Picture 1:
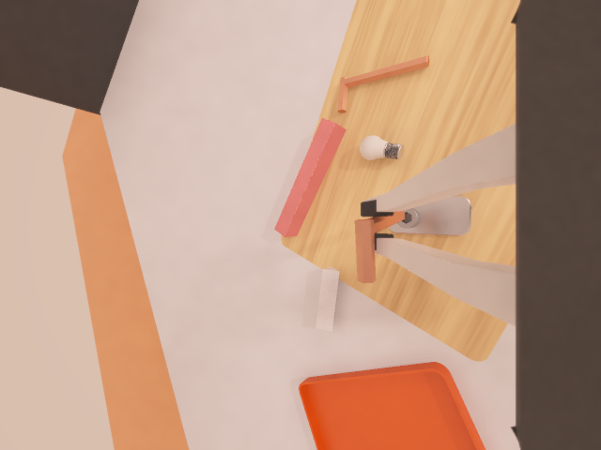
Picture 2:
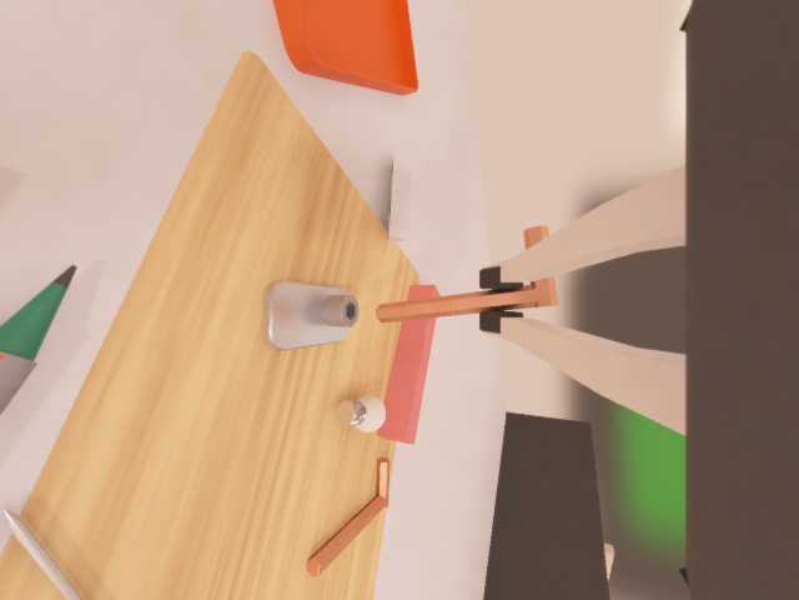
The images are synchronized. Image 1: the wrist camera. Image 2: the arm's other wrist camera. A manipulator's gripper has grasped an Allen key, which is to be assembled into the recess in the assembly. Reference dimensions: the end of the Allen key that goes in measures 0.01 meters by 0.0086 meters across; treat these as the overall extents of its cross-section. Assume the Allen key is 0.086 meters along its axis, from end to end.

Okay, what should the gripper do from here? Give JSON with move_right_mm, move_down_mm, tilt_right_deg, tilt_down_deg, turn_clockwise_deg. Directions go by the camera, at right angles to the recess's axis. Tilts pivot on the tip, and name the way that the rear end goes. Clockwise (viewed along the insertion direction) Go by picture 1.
{"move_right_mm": 0.8, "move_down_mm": 1.3, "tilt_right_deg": -3, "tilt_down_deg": -7, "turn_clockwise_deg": 2}
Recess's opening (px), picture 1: (406, 217)
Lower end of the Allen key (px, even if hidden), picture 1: (399, 215)
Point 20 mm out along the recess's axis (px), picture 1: (399, 217)
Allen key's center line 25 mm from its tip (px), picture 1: (391, 218)
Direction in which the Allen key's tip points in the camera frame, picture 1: [0.55, -0.12, 0.83]
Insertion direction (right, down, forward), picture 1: [0.60, 0.00, 0.80]
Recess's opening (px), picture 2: (350, 311)
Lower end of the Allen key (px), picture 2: (379, 313)
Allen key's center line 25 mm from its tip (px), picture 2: (422, 308)
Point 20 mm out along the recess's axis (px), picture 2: (383, 311)
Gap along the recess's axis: 17.6 mm
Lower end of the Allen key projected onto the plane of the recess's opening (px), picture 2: (351, 313)
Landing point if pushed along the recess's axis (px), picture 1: (405, 216)

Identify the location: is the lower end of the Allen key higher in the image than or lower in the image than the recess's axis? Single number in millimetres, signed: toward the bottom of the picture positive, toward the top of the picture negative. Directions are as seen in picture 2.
+1.2

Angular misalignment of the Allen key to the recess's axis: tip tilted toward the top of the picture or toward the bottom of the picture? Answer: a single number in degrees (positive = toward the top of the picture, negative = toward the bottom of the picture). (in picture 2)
-7

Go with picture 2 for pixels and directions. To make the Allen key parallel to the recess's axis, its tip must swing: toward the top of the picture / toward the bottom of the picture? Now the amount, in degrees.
7° up
